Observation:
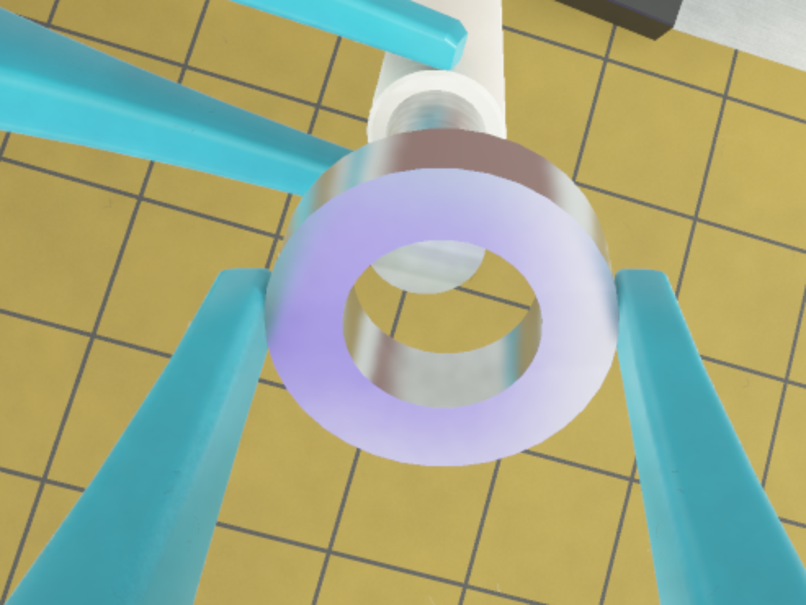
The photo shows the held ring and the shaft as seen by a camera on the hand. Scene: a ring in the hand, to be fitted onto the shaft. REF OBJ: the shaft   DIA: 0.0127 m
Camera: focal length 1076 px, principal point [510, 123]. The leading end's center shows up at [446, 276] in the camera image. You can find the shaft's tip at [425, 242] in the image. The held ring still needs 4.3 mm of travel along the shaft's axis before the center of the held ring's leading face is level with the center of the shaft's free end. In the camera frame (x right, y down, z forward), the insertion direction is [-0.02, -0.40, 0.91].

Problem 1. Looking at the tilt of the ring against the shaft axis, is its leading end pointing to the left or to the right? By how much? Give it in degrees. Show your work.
Leading end at [446, 276]
10 mm back along its center line: [442, 334]
If it were straight, that would be at [442, 334]
The difference has a component of 0.0 px to the left
At about 10.82 px/mm, that's 0.0 / 10.82 = 0.0 mm
Its rear end leans asin(0.0 / 10) = 0° that way
Final answer: 0°

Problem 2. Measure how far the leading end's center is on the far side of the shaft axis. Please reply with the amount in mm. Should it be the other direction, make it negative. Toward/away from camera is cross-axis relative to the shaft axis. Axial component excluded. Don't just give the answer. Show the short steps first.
Leading end at [446, 276], shaft at [425, 242]
Gap along the axis ≈ 4.3 mm
Pushed straight on, it lands at [447, 255]
Its miss has a component of 11.2 px further from the camera
Scale that way ≈ 8.32 px/mm
Offset = 11.2 / 8.32 = 1.3 mm
Final answer: 1.3

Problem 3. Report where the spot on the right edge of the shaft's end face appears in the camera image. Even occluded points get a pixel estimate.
[485, 246]

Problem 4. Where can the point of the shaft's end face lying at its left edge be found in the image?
[364, 237]

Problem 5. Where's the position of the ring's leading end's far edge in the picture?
[433, 408]

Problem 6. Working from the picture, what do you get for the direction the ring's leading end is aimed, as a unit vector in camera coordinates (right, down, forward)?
[-0.02, -0.40, 0.91]

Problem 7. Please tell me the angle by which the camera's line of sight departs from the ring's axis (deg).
32

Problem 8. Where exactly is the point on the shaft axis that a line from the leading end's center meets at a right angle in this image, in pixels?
[422, 263]
